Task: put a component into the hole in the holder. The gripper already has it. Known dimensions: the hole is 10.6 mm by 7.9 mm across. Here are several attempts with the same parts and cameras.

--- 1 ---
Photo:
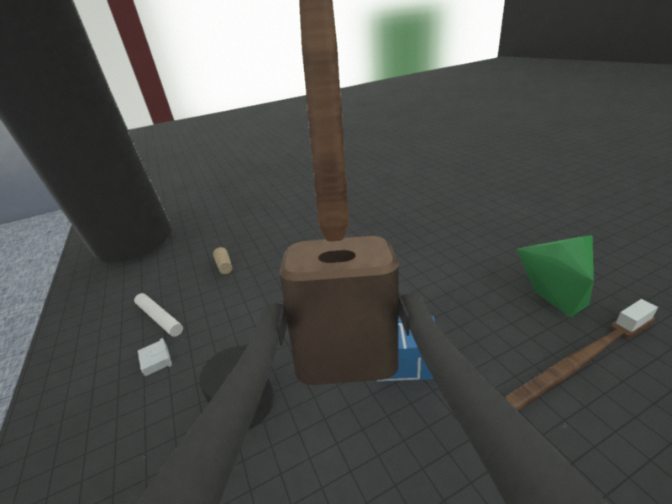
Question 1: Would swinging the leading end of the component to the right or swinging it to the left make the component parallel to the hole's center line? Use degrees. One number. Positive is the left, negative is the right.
0
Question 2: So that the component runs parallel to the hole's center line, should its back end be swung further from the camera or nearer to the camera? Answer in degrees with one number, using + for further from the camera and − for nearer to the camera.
0

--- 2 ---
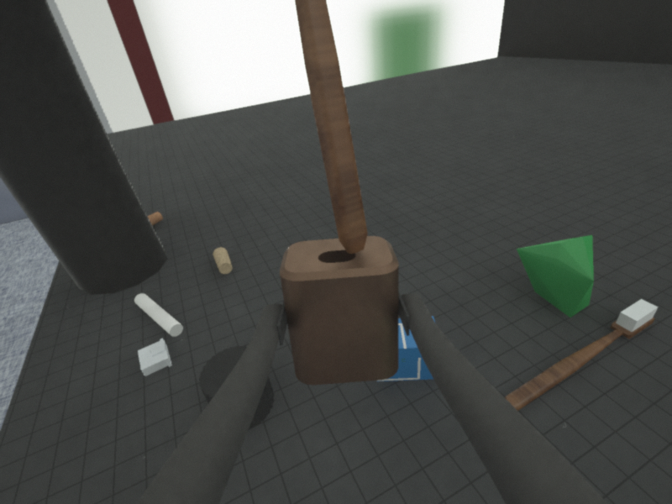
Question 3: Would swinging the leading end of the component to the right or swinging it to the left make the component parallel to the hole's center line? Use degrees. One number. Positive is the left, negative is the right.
+7
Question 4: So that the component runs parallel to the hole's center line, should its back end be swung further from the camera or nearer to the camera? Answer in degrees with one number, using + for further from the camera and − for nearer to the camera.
-2

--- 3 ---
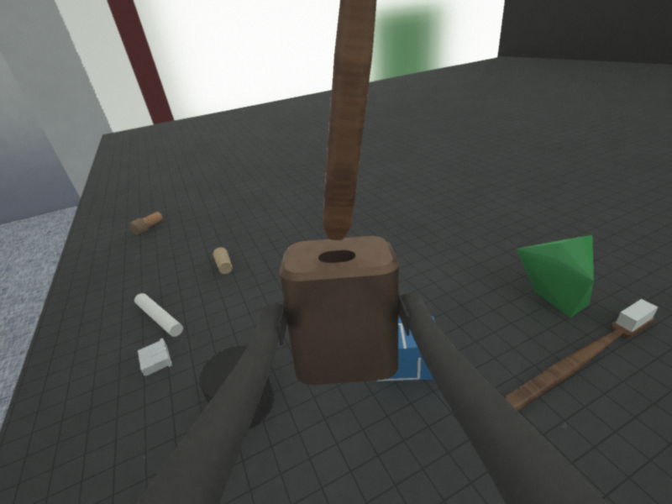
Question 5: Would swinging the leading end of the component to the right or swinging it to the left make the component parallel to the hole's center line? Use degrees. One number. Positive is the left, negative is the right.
-8
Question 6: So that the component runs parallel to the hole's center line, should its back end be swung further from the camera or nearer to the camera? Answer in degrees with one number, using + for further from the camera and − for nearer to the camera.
+12
